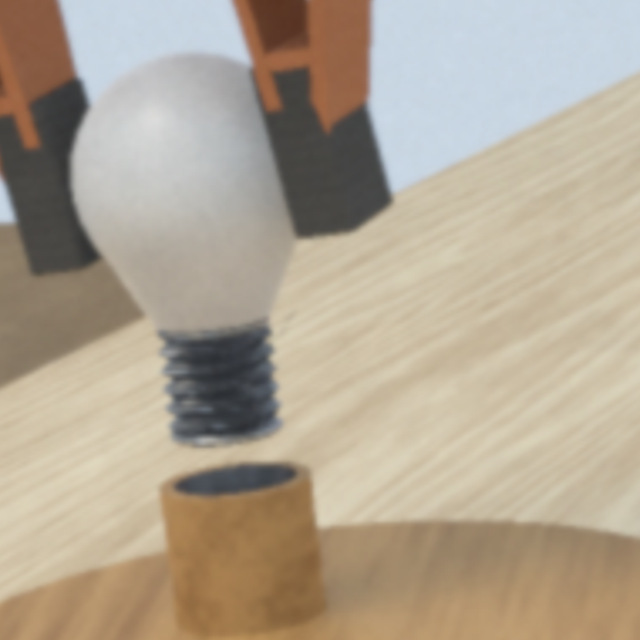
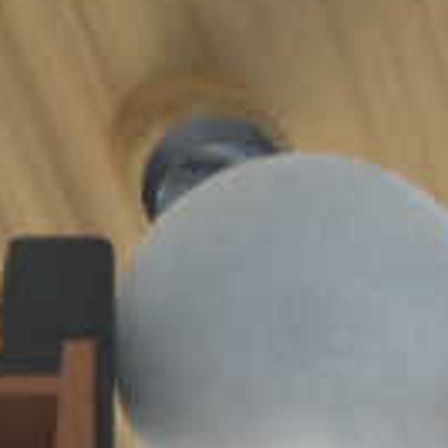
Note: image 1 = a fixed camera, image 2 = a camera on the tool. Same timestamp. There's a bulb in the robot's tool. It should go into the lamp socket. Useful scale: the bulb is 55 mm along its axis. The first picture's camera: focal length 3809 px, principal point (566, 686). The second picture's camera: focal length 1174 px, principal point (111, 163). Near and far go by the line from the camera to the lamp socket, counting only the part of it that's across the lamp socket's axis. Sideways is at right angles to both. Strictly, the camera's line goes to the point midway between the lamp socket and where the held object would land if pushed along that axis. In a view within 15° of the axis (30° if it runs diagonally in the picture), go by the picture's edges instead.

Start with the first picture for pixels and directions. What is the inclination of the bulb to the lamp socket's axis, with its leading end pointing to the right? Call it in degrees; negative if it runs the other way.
0

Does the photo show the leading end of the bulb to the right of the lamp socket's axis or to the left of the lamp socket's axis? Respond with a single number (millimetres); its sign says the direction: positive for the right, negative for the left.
0
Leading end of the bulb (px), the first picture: (227, 434)
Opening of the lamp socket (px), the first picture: (235, 480)
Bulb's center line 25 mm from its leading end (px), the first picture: (205, 263)
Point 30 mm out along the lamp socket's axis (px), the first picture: (210, 275)
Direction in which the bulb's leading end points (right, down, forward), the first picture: [0.10, 0.95, 0.29]
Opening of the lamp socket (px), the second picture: (213, 186)
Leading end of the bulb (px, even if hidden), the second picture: (222, 206)
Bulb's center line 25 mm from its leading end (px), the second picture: (271, 289)
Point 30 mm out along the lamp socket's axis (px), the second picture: (270, 279)
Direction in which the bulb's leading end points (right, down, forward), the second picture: [-0.11, -0.30, 0.95]
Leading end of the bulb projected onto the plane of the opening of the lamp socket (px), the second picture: (211, 188)
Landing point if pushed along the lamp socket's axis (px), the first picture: (232, 480)
